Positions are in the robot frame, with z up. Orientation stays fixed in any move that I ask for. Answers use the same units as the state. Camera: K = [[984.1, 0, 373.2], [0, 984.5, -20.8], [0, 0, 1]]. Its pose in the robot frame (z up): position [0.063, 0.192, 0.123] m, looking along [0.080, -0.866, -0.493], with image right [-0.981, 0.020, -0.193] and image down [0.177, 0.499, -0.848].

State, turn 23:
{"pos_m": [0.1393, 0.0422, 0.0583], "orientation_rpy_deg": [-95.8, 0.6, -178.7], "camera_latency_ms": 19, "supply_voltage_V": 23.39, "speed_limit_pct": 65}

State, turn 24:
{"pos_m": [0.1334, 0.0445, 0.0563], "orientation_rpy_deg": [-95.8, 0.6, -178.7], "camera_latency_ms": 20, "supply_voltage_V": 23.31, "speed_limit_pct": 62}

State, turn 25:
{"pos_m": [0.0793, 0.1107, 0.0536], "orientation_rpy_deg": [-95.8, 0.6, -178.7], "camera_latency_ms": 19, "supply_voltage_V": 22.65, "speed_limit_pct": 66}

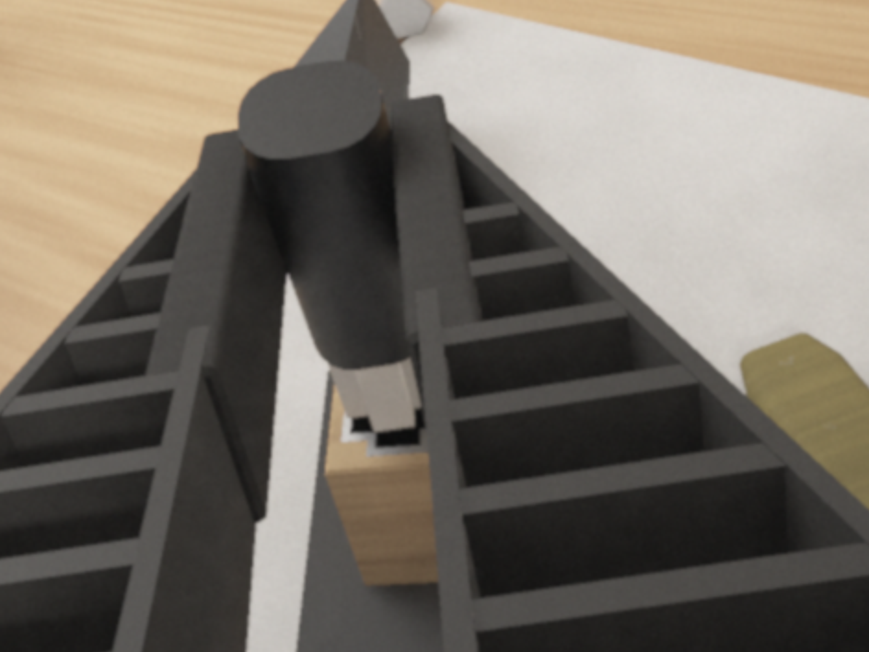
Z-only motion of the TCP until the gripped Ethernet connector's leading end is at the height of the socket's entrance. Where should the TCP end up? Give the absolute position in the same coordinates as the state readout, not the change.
[0.0793, 0.1107, 0.0507]
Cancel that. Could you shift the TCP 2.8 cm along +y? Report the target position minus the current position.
[0.0000, 0.0280, 0.0000]
